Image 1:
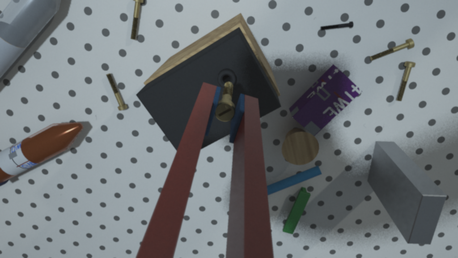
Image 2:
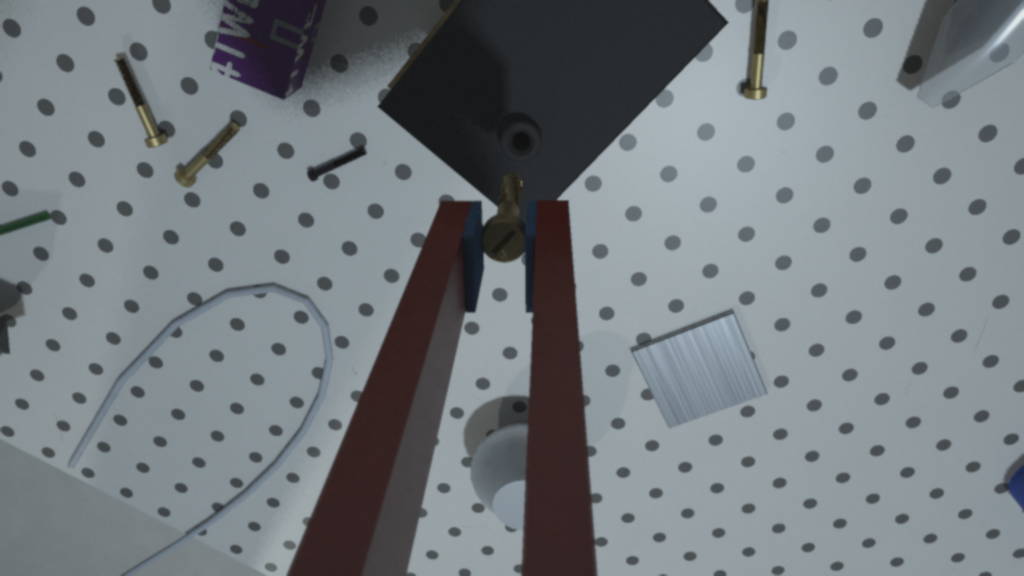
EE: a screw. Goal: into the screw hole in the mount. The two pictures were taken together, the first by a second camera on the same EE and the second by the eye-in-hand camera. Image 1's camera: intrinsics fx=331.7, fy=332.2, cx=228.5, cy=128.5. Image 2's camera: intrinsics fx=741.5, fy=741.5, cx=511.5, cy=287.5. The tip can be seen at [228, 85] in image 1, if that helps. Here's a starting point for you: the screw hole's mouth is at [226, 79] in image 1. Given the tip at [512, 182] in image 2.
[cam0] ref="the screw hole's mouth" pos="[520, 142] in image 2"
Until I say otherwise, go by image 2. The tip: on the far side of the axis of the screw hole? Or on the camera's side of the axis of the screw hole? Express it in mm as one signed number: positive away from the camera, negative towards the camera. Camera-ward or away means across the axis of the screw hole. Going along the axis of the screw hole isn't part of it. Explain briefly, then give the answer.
Image 2: tip at [512, 182], screw hole at [520, 142]
Image 1: tip at [228, 85], screw hole at [226, 79]
Let g be the gap along the axis, d the offset away from image 2's camera, and s the offset to the right in image 2
s ≈ -0.8 mm
In image 2 it looks 7.9 mm out along the axis: 0.28 g + 0.96 d + 0.01 s = 7.9
In image 1 it looks 2.5 mm out along the axis: 0.26 g - 0.94 d - 0.24 s = 2.5
Solving: g = 18.8 mm, d = 2.7 mm
Answer: 2.7

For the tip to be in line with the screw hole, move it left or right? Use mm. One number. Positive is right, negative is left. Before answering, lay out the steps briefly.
Tip at [512, 182], screw hole at [520, 142]
Gap along the axis ≈ 19.0 mm
Pushed straight in, it lands at [515, 154]
Its miss has a component of 3.7 px left
Scale that way ≈ 4.53 px/mm
Offset = 3.7 / 4.53 = 0.8 mm
Answer: 0.8

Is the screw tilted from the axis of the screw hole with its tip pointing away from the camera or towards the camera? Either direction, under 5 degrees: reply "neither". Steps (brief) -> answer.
Tip at [512, 182]
30 mm back along its center line: [504, 238]
If it were straight, that would be at [504, 243]
The difference has a component of 4.8 px towards the camera
At about 5.65 px/mm, that's 4.8 / 5.65 = 0.8 mm
Its rear end leans asin(0.8 / 30) = 2° that way, so its tip points away from the camera
Answer: neither
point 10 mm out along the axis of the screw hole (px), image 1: [225, 84]
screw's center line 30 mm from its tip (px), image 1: [225, 110]
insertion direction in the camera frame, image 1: [0.04, -0.39, 0.92]
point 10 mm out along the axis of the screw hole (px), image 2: [519, 156]
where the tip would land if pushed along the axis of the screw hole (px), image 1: [230, 75]
